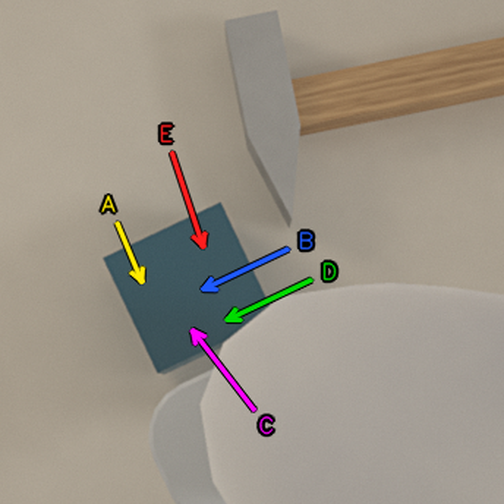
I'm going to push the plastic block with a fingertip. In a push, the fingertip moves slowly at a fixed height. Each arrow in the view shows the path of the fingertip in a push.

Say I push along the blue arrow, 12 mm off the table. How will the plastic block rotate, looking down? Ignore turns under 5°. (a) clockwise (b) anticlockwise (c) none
c
